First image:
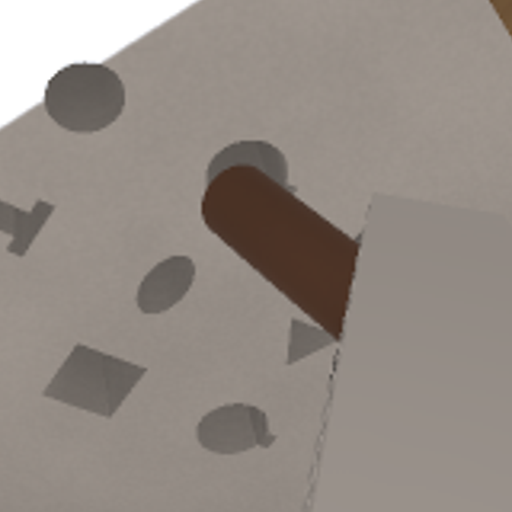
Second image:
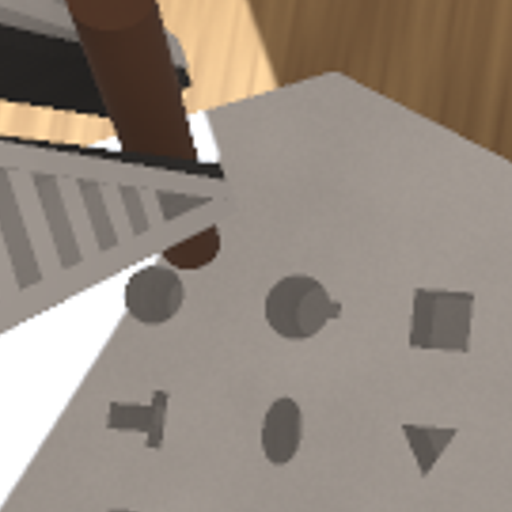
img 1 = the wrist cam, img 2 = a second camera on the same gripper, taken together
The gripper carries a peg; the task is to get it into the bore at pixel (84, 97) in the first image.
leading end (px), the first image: [236, 200]
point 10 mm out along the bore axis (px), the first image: [89, 151]
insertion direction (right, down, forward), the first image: [-0.29, -0.47, 0.84]
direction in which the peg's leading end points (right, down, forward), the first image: [-0.61, -0.28, 0.74]
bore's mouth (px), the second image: [153, 294]
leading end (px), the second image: [190, 243]
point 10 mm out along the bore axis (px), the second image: [121, 288]
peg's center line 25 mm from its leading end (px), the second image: [160, 150]
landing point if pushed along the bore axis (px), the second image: [240, 259]
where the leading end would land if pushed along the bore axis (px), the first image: [209, 100]

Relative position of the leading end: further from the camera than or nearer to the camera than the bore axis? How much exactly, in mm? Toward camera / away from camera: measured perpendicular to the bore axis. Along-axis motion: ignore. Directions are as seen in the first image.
2.8 mm further

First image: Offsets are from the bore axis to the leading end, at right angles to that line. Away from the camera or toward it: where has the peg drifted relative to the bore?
Away from it

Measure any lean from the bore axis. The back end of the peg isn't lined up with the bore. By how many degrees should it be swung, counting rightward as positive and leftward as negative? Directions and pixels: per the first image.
-20.6°

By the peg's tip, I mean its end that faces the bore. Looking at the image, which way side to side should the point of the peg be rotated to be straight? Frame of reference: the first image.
Right

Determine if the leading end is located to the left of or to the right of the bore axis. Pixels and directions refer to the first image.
right

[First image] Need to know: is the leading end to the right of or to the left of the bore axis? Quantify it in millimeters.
12.9 mm right

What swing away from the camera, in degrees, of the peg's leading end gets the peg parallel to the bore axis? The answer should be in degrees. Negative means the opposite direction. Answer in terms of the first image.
-6.6

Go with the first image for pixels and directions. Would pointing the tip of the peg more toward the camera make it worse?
No

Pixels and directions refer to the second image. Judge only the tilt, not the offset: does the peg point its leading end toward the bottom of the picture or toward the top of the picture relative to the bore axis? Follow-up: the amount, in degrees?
19.6° down
